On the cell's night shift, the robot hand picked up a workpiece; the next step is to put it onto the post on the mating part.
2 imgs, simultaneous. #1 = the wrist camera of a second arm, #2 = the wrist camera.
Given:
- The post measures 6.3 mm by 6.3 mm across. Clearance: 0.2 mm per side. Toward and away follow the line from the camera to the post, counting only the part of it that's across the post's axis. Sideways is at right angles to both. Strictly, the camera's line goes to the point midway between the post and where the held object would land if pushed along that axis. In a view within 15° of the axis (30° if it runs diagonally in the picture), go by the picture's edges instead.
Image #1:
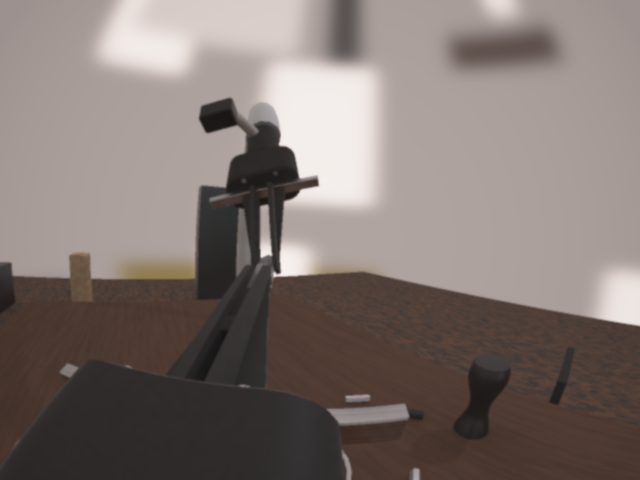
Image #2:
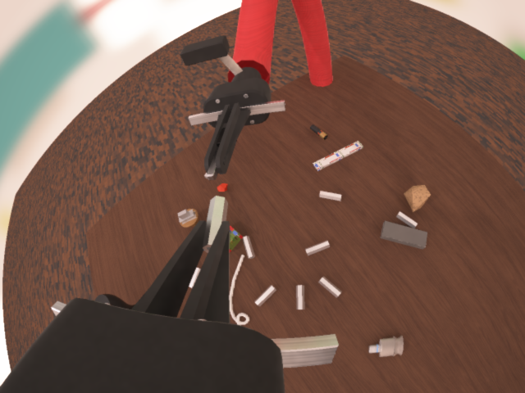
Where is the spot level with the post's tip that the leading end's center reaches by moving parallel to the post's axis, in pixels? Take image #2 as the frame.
[221, 192]

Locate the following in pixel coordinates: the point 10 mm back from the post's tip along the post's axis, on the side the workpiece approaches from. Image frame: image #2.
[208, 187]

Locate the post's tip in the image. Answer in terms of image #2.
[211, 178]

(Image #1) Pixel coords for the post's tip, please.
[263, 267]

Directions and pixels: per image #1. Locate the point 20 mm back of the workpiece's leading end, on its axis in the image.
[265, 273]

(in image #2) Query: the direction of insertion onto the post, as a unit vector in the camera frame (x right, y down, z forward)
[0.07, -0.74, 0.67]

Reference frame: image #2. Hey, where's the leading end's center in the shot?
[219, 201]

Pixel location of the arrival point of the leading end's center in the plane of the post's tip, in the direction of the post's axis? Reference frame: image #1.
[260, 290]

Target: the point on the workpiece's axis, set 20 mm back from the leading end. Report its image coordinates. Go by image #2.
[216, 221]

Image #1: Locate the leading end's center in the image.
[262, 284]

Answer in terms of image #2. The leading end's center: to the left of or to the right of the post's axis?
right

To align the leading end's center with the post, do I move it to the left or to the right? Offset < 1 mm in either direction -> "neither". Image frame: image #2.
left

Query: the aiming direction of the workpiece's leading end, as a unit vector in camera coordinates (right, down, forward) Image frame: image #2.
[0.00, -0.74, 0.67]

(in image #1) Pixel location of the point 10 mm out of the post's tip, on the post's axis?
[265, 261]

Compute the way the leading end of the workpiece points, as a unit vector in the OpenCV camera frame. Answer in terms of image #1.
[0.09, 0.28, -0.95]

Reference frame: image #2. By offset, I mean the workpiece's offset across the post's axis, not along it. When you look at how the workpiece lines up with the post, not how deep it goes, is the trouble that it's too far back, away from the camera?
Yes

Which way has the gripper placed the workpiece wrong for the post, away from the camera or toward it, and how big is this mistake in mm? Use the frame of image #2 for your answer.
Away from the camera, 13.0 mm.

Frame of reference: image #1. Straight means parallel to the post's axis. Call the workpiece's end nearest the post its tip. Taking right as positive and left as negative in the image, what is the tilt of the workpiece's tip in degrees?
3°

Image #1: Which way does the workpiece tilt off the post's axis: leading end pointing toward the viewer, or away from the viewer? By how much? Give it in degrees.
toward, 3°

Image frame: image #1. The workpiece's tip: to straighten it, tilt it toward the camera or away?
Away, by 3°.
